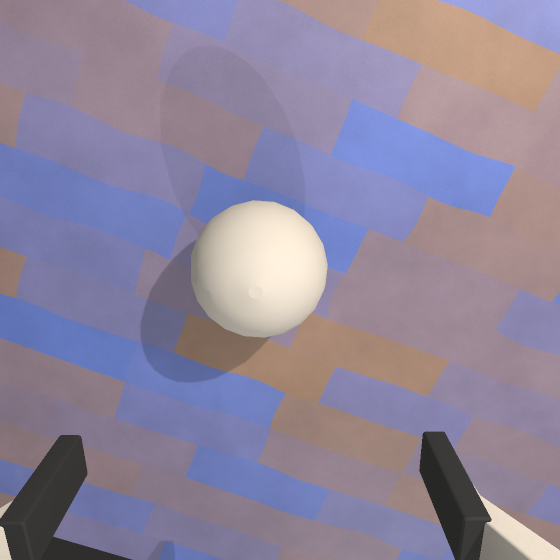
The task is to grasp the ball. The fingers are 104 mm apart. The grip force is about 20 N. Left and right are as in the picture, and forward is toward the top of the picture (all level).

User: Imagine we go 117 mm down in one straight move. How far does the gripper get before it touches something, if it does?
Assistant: All the way
